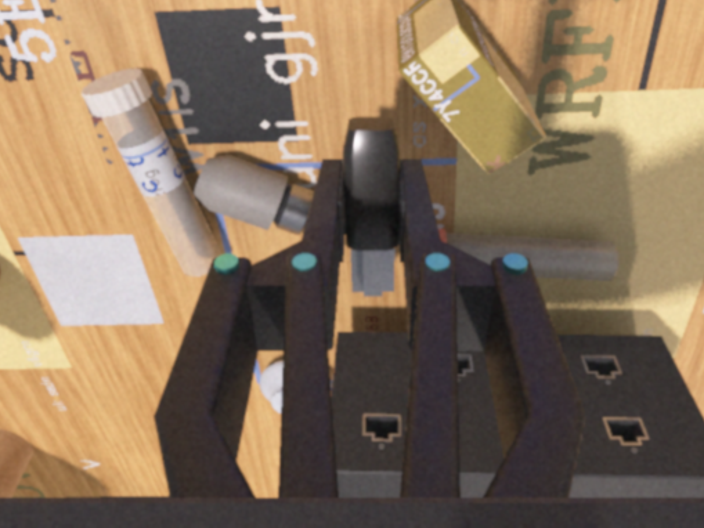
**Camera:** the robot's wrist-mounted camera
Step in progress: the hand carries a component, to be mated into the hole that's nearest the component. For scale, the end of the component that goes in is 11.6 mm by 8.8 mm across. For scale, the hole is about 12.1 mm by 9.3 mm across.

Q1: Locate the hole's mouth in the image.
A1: [381, 424]
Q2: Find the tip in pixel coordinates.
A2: [373, 285]
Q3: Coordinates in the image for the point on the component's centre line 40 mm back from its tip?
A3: [371, 150]
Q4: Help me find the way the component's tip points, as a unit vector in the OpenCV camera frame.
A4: [0.01, 0.91, 0.42]
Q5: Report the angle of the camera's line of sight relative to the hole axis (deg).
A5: 34°
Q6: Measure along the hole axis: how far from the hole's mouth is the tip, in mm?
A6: 74.4 mm
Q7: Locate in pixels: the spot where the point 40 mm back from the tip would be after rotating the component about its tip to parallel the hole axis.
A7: [373, 162]
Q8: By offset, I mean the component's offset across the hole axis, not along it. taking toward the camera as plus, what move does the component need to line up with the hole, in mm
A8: -7.2 mm
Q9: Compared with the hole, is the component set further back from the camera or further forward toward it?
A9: Further forward
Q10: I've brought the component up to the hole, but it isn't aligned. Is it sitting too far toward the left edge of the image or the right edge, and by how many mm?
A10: The left edge, 3.0 mm
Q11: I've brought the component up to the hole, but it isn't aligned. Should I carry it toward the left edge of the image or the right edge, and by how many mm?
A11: The right edge, 3.0 mm
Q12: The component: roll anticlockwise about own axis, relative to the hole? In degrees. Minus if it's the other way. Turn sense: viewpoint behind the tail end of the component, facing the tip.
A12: 1
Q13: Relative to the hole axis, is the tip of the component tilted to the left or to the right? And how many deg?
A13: right, 1°
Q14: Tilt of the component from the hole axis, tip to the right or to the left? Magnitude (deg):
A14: right, 1°
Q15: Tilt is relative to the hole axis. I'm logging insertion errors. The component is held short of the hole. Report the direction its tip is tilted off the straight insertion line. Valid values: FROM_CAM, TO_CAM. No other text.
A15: TO_CAM
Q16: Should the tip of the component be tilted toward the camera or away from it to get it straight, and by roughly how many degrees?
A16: Away from the camera, 9°
